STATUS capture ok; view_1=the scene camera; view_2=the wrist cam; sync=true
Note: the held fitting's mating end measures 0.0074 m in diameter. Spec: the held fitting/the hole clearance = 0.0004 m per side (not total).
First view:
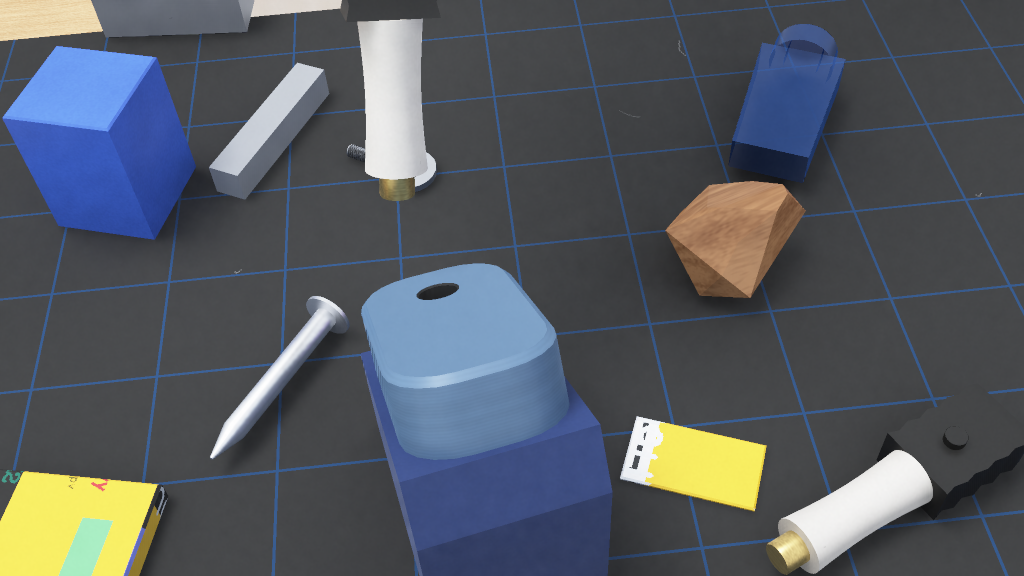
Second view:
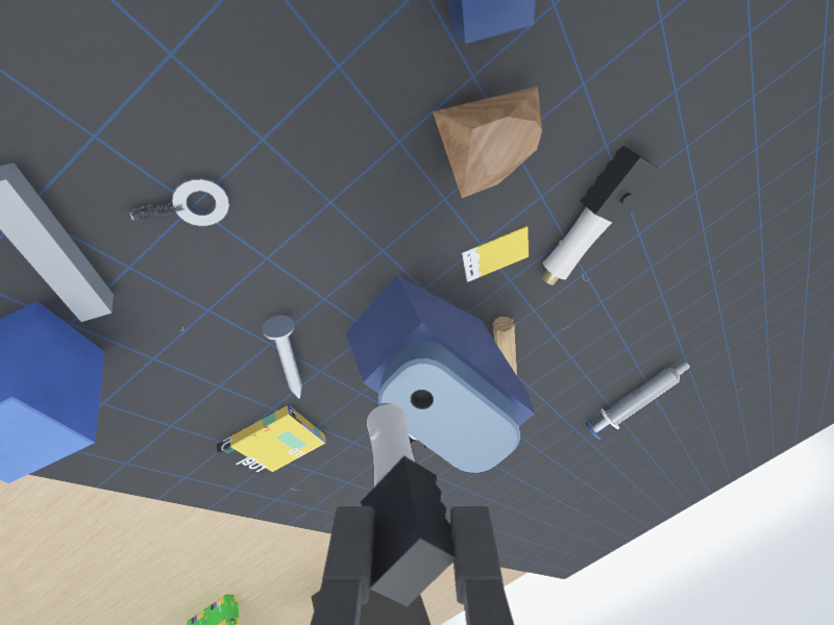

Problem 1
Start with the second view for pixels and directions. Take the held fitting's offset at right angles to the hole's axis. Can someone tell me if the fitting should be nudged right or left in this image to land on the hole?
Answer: It should be nudged right.
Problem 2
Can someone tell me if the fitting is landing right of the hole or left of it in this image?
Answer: It's landing left of it.
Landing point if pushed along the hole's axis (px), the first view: (416, 275)
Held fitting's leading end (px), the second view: (385, 411)
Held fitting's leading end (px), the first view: (397, 194)
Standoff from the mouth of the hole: 18.3 mm
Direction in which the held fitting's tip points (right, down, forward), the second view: [-0.15, -0.38, 0.92]
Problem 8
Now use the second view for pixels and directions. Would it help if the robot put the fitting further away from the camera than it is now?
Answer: Yes
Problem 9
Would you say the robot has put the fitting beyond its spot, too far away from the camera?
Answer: No
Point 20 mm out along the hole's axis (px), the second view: (419, 432)
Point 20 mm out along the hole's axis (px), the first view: (416, 198)
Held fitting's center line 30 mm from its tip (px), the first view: (391, 52)
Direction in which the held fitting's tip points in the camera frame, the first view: [0.00, 0.90, 0.43]
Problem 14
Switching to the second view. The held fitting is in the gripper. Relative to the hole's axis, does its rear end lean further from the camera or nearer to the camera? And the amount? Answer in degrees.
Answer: Nearer, 4°
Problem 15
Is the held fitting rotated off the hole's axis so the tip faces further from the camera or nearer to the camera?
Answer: Further
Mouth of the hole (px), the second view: (421, 399)
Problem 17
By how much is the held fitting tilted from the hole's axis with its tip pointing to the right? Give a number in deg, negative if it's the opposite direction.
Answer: -11
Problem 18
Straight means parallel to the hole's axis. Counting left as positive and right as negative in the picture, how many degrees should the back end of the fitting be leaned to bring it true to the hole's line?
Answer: 11°
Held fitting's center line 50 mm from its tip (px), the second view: (404, 523)
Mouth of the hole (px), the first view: (437, 291)
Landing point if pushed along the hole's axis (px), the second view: (390, 383)
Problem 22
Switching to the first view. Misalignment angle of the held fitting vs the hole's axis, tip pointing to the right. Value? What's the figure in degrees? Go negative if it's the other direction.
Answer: -10
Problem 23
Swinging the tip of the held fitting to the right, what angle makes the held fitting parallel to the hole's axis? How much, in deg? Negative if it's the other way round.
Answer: 10
